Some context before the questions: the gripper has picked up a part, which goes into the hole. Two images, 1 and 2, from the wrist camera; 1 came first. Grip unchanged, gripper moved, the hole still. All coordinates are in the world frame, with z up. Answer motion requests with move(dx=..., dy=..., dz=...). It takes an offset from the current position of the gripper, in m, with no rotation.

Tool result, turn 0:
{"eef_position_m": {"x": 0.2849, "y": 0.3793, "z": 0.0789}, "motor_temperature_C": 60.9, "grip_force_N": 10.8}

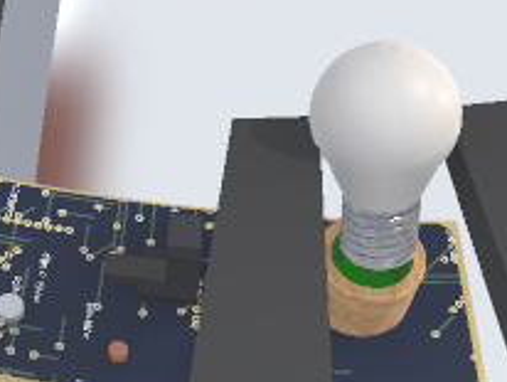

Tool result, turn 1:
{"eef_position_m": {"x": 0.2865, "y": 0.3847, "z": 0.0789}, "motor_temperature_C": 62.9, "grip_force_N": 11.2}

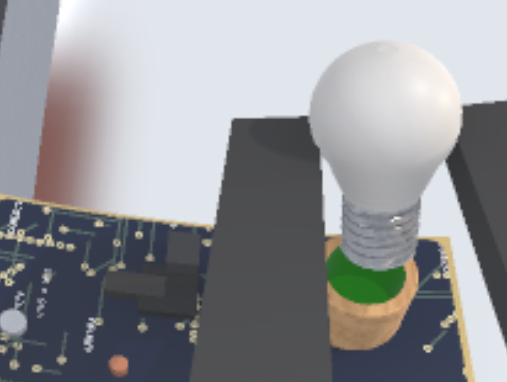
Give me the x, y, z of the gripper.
{"x": 0.2865, "y": 0.3847, "z": 0.0789}
